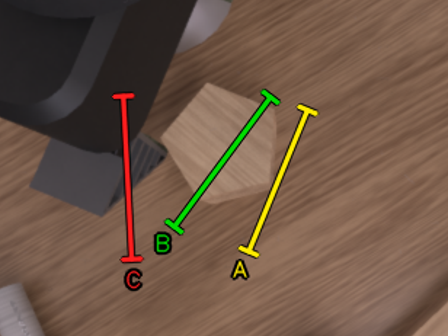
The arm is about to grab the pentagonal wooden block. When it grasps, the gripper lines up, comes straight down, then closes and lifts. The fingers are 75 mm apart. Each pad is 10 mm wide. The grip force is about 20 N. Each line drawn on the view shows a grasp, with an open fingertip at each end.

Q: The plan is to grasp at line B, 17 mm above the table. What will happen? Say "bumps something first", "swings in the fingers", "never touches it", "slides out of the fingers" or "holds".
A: holds
